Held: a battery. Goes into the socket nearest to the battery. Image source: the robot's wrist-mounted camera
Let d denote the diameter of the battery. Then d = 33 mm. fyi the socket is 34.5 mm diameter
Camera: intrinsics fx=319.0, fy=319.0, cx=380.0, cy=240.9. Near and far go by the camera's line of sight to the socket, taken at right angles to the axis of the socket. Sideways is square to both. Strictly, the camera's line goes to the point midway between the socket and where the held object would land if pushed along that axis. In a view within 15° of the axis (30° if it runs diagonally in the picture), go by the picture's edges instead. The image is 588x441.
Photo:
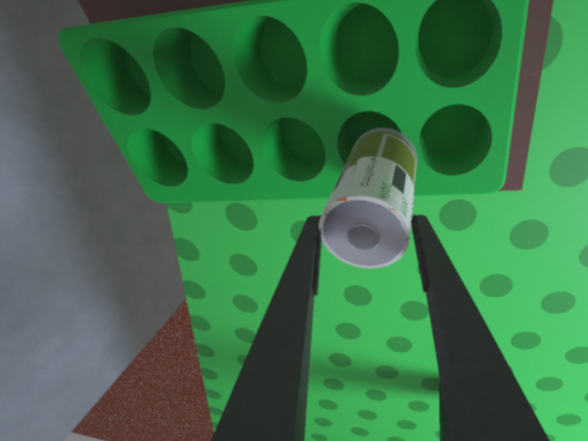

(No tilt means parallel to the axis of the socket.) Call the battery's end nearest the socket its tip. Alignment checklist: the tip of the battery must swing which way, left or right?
right
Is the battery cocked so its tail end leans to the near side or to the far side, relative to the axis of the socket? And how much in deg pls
3.4° to the far side
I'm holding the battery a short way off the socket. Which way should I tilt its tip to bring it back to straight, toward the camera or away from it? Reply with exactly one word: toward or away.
away
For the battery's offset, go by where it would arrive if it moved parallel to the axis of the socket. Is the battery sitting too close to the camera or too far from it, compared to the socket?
Too far
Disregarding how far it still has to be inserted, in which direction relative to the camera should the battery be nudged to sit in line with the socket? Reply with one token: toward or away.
toward
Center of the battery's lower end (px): (384, 160)
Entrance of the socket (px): (370, 146)
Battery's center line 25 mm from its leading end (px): (377, 185)
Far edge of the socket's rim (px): (359, 175)
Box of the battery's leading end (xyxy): [352, 127, 416, 188]
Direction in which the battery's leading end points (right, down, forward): [0.13, -0.64, 0.76]
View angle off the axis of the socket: 21.7°
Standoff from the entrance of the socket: 2.8 mm
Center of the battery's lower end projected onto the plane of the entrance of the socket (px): (384, 158)
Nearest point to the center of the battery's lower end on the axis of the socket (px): (369, 148)
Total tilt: 3.8°
